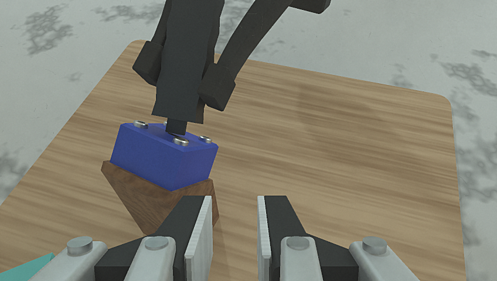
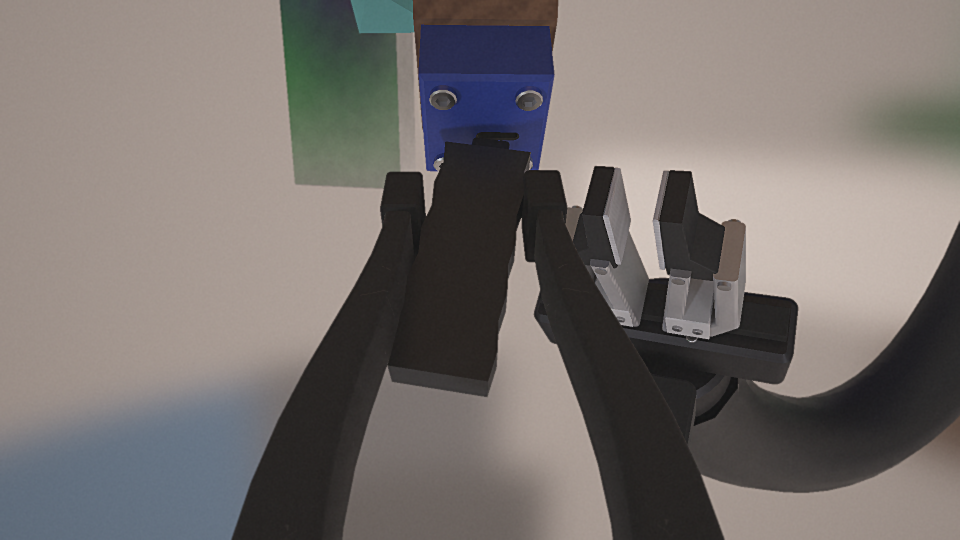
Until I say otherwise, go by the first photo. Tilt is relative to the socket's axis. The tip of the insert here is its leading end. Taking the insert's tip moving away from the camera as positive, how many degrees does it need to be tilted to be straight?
8°
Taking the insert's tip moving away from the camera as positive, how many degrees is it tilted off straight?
-8°
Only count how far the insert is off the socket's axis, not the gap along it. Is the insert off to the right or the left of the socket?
It's off to the left.
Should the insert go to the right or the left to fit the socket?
It should go to the right.
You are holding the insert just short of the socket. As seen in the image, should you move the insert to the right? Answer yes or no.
Yes
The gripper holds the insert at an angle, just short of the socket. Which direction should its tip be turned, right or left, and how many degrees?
Left, 8 degrees
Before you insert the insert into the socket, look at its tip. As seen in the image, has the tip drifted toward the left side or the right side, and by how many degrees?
The right side, 8 degrees
